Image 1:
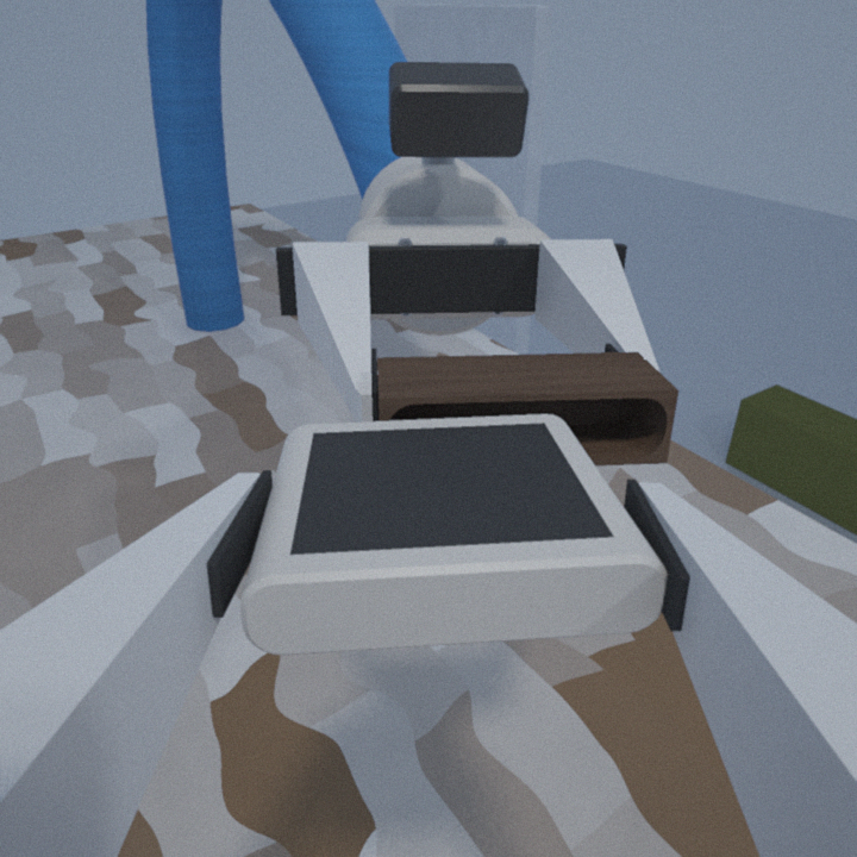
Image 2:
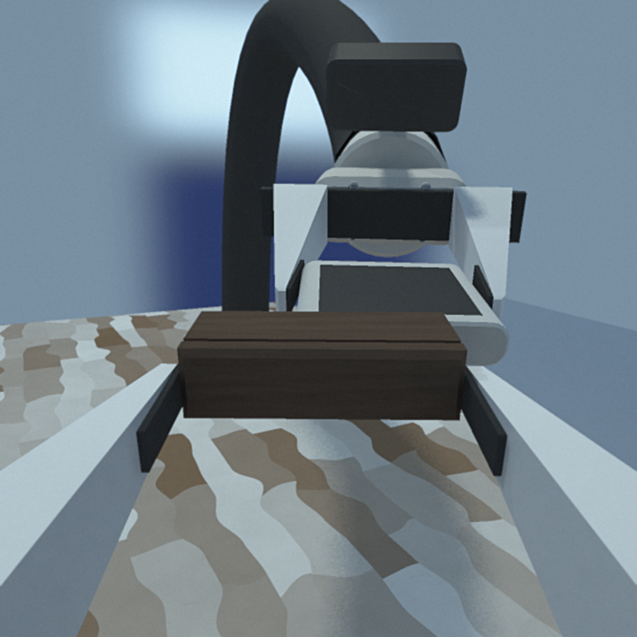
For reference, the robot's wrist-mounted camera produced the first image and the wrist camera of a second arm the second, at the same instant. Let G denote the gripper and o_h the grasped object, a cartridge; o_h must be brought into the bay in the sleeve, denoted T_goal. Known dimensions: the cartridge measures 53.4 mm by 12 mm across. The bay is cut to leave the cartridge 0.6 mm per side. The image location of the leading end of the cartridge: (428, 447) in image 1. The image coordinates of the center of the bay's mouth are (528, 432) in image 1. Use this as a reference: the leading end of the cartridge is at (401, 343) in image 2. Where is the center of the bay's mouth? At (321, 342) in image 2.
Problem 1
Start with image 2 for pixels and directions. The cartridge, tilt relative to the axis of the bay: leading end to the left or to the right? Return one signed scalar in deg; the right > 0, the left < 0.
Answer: -1

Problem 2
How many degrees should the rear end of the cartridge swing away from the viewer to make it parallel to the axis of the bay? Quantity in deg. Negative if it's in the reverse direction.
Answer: 3

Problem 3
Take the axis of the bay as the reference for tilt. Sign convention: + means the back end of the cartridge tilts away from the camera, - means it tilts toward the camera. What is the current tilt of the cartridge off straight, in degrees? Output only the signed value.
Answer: -3

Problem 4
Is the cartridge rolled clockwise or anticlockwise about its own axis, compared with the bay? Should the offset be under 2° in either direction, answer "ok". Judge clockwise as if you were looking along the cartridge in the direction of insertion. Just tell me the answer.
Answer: ok

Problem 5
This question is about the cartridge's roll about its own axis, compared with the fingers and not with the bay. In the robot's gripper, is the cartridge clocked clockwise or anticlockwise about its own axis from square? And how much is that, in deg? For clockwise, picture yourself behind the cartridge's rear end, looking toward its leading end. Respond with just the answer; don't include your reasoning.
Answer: 2° anticlockwise

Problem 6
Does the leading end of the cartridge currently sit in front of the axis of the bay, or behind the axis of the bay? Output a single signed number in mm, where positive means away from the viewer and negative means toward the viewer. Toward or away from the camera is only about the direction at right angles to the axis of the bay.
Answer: 5.0

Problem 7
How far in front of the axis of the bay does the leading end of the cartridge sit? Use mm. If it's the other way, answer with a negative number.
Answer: -5.0

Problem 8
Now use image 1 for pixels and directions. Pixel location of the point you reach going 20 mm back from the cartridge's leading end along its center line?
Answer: (437, 496)

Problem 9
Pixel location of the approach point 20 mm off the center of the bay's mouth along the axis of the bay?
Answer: (553, 483)

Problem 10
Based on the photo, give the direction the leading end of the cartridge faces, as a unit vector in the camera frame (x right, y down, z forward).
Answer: [-0.08, -0.38, 0.92]

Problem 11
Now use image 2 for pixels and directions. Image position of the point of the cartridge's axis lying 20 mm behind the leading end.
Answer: (392, 312)

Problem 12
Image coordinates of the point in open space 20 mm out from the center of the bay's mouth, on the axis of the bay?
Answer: (322, 314)

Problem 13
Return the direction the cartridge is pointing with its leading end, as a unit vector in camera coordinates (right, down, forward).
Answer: [-0.01, 0.39, -0.92]

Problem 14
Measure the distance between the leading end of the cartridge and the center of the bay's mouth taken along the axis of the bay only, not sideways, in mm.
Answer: 2.6

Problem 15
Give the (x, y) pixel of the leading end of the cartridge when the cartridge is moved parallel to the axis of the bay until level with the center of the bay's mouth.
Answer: (402, 347)

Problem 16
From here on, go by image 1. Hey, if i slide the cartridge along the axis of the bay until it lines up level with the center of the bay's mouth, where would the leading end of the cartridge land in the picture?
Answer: (427, 441)
